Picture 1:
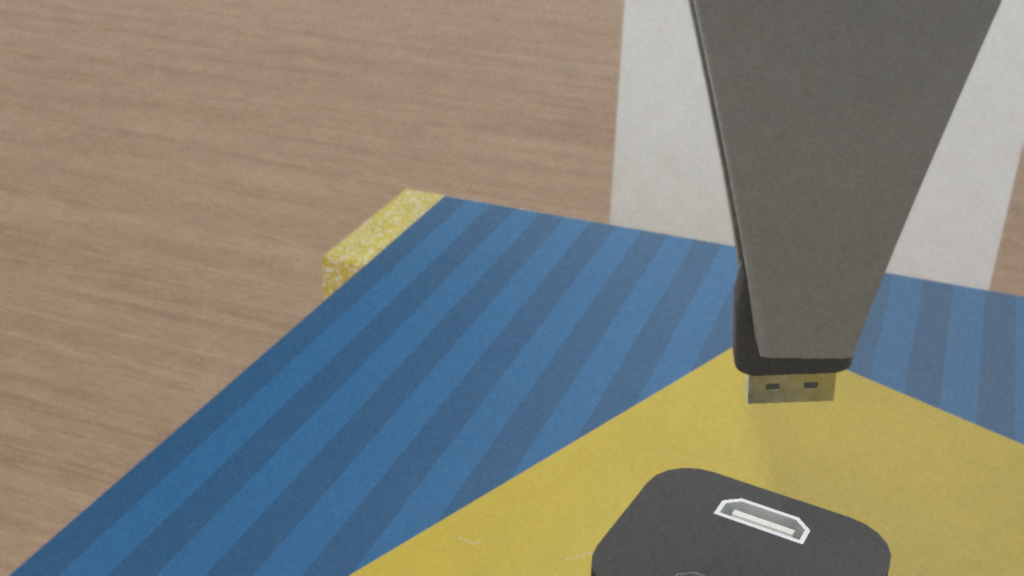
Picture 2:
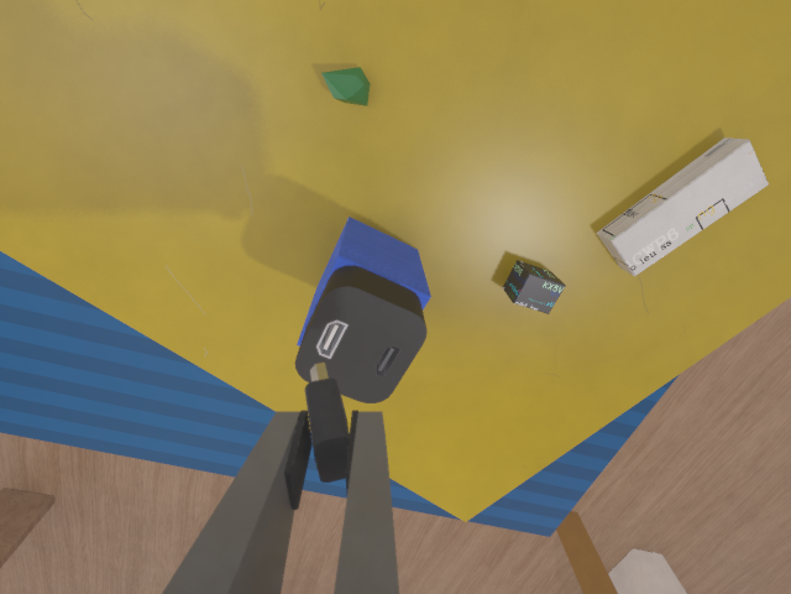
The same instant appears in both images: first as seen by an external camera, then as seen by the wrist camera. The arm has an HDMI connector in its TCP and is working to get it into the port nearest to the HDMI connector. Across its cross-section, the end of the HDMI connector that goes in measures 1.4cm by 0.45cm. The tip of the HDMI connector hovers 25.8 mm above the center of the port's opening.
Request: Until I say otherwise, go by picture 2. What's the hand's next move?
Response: Swing the HDMI connector's rear end 16.0° left and 2.8° toward the camera, pivoting on its tip. Turn it 26.5° clockwise, as seen from its rear end. Shift the HDMI connector 1 mm right and 1 mm away from the camera. Then push it straight in.
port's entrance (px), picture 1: (763,518)
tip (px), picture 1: (788,393)
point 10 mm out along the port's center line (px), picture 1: (770,472)
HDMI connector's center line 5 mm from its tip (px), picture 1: (790,372)
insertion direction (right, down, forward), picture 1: [-0.02, 0.89, 0.46]
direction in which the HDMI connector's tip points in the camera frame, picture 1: [0.10, 0.74, 0.66]
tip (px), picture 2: (318,380)
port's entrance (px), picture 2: (330,338)
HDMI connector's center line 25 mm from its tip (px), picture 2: (332,449)
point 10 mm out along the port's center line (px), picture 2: (327,354)
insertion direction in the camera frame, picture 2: [-0.02, -0.45, 0.89]
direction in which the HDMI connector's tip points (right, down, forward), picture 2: [-0.28, -0.53, 0.80]
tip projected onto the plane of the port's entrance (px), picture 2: (328,336)
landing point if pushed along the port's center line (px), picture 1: (769,516)
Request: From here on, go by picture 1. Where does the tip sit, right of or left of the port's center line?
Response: right
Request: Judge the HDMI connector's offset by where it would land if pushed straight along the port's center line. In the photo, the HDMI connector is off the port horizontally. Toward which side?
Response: The right side
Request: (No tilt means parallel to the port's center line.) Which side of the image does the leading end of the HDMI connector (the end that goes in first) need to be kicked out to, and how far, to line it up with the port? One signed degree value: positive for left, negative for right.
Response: 3.1°
